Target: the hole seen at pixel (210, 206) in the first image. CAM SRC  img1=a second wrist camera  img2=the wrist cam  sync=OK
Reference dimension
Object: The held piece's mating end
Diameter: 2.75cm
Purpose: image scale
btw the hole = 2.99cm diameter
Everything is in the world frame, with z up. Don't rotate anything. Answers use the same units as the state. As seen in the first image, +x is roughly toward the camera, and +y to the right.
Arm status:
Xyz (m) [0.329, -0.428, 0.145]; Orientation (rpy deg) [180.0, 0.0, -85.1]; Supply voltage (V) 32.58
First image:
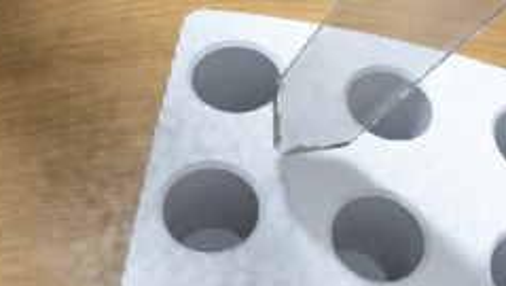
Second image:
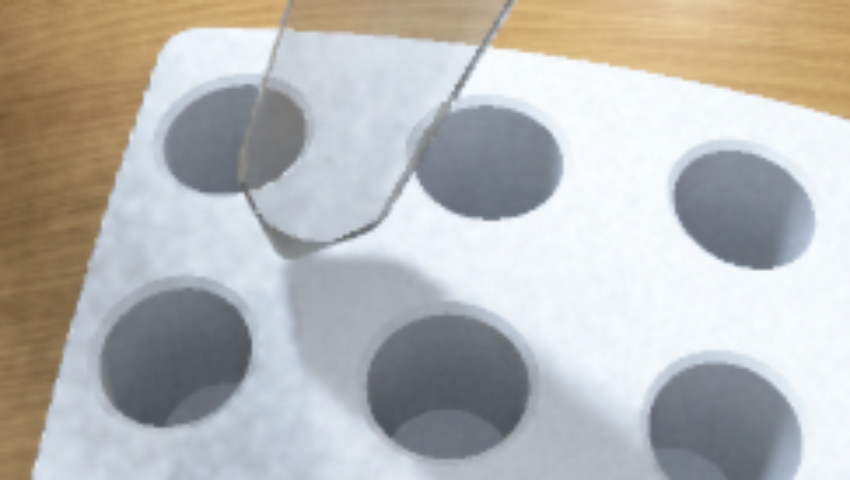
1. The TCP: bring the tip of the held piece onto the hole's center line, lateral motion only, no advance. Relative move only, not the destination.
[0.021, -0.021, 0.000]
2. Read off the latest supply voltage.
32.58 V
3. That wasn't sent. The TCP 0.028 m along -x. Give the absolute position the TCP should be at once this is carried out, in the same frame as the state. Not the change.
[0.301, -0.428, 0.145]
